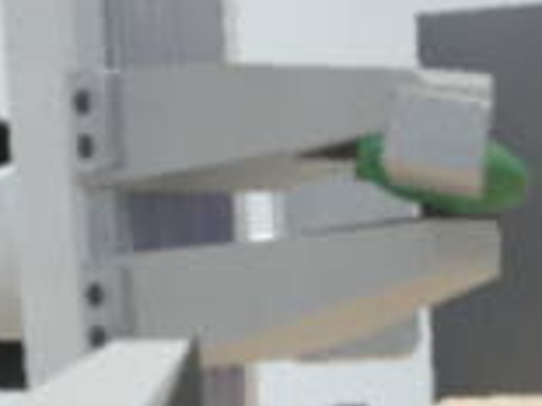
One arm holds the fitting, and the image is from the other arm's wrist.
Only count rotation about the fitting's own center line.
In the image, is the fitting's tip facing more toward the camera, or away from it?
Toward
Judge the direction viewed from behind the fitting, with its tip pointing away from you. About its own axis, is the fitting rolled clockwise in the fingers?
No
